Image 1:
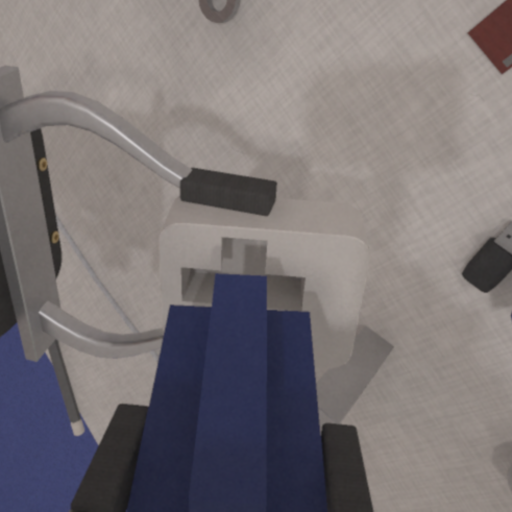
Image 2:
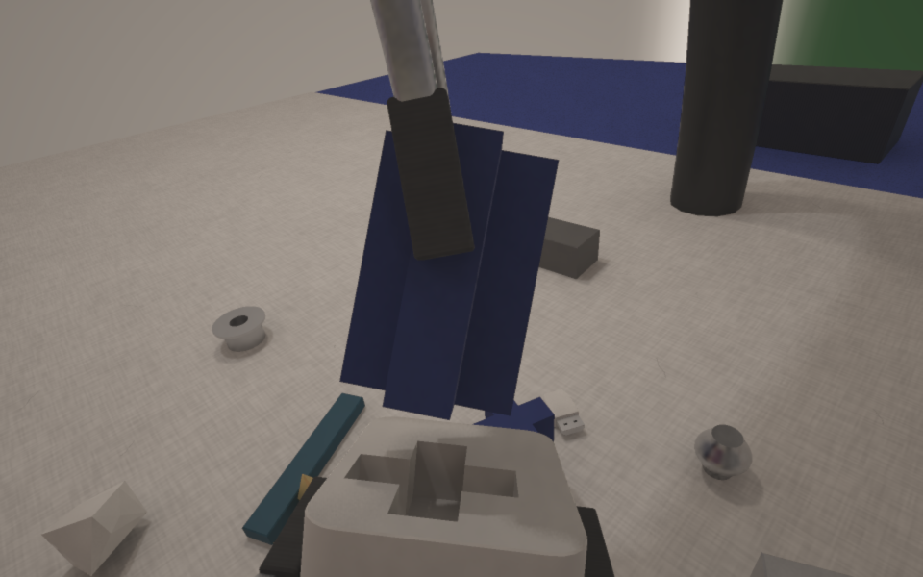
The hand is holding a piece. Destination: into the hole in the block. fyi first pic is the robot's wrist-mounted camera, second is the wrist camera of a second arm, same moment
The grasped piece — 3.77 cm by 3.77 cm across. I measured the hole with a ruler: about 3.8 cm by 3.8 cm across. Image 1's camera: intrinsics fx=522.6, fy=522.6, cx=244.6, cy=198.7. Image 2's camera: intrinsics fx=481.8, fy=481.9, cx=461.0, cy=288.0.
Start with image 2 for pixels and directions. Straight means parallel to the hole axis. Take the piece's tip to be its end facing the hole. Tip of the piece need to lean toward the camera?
No
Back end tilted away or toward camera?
away
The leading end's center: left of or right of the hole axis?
left
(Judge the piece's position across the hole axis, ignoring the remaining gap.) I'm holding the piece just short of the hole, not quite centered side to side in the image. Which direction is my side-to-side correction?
Rightward.
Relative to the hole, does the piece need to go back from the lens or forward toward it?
Forward toward the lens, 0.9 mm.
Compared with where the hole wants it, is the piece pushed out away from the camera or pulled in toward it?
Pushed out
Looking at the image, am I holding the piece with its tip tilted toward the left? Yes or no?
Yes
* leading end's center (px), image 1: (239, 324)
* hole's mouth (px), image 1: (242, 289)
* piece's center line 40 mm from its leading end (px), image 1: (230, 469)
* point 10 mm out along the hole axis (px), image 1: (239, 311)
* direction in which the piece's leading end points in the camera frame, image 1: [0.04, -0.58, 0.82]
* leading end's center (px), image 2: (428, 392)
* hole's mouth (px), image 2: (434, 474)
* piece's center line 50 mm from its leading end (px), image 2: (468, 176)
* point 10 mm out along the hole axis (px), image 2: (437, 431)
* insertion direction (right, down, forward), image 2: [-0.09, 0.99, 0.06]
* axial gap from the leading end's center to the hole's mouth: 0.0187 m
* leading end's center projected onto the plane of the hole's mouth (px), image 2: (421, 471)
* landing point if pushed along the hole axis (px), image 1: (244, 282)
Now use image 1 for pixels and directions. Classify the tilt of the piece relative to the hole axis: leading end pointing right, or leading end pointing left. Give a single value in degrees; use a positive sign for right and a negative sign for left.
-3
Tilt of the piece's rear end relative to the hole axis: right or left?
right
